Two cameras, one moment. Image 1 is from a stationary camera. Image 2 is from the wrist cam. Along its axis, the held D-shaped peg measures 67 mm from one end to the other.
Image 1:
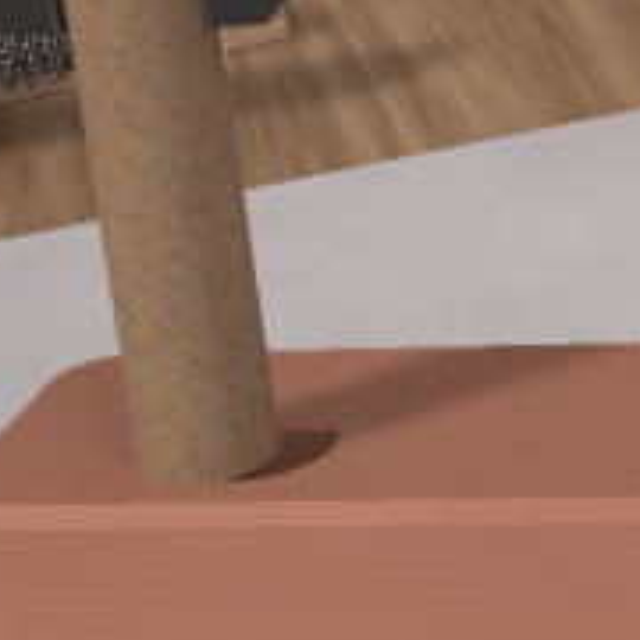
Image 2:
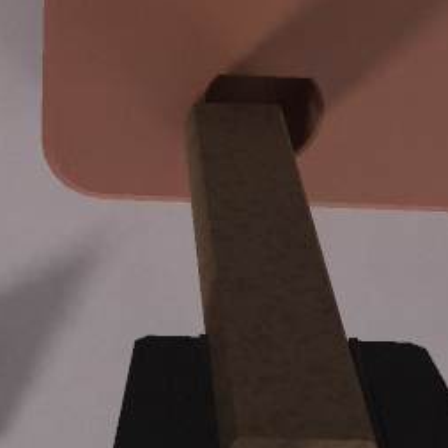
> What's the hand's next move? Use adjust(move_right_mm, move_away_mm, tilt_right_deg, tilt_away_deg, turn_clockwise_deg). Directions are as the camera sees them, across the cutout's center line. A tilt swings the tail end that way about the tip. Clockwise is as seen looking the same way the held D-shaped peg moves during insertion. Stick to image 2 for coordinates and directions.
adjust(4.6, -1.7, 0, -3, 1)
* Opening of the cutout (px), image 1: (254, 446)
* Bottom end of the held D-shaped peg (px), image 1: (209, 453)
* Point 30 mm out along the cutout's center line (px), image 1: (218, 180)
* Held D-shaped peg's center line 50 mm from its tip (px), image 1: (141, 8)
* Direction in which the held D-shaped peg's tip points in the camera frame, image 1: [0.08, 0.95, 0.29]
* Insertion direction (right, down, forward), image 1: [0.08, 0.97, 0.24]
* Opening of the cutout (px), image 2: (262, 111)
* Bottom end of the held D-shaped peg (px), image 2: (234, 130)
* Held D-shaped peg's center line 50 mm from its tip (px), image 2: (278, 355)
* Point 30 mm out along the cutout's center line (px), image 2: (289, 215)
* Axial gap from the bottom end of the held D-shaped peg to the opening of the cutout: 1 mm
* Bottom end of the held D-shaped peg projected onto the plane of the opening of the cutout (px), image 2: (234, 128)
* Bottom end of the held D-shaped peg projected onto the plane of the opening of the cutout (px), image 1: (210, 457)
